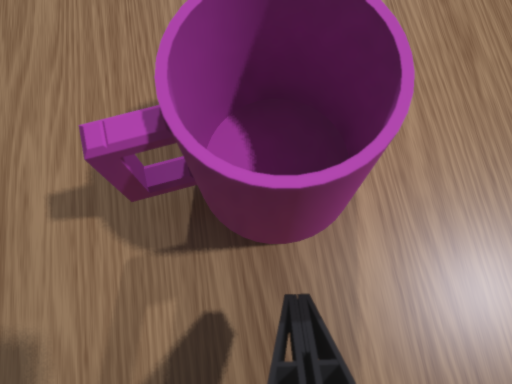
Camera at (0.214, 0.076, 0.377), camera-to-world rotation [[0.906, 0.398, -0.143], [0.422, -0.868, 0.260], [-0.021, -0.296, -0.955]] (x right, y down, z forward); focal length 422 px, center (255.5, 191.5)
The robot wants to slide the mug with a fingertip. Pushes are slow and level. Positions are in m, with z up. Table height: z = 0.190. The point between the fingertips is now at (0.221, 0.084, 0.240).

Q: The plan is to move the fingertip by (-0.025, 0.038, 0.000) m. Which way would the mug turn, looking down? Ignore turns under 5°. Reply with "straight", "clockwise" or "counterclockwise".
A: straight

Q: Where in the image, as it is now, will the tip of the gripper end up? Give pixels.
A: (274, 175)

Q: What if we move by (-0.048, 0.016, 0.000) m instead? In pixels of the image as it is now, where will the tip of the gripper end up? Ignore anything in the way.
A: (184, 202)

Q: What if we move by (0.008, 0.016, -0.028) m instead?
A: (328, 282)

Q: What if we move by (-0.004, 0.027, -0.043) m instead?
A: (306, 250)
